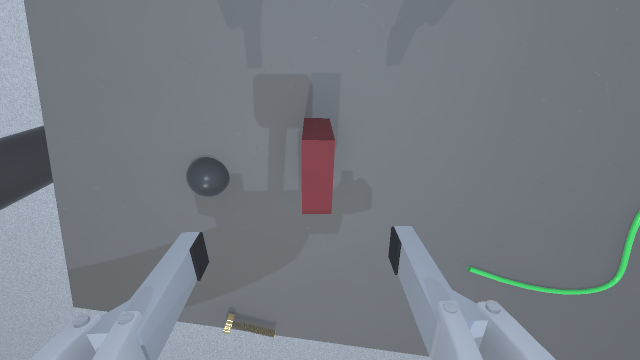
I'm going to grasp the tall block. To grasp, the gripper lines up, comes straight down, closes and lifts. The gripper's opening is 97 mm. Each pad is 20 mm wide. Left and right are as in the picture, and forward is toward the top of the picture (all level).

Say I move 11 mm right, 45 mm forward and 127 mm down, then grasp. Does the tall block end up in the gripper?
No
